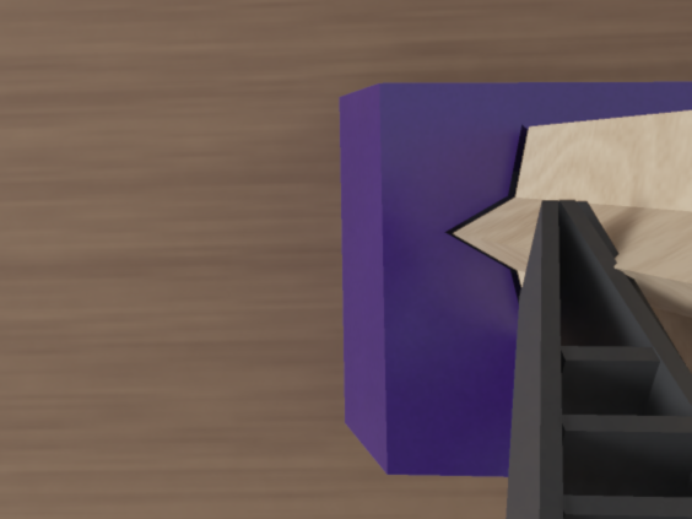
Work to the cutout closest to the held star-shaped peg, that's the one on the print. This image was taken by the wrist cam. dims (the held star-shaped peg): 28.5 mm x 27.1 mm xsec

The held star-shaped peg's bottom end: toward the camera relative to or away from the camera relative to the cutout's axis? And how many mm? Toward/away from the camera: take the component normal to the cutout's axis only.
0 mm

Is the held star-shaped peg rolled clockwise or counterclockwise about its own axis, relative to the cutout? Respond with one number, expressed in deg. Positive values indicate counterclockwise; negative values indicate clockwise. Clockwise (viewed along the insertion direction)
0

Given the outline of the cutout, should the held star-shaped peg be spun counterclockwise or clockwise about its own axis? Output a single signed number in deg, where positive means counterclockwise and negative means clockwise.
0

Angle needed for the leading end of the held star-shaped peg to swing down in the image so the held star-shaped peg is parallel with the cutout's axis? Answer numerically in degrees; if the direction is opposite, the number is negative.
0

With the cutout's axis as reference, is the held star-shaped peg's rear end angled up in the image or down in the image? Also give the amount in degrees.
0°
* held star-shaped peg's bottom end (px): (568, 234)
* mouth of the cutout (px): (561, 232)
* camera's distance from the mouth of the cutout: 16.4 cm
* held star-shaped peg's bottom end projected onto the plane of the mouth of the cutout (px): (559, 232)
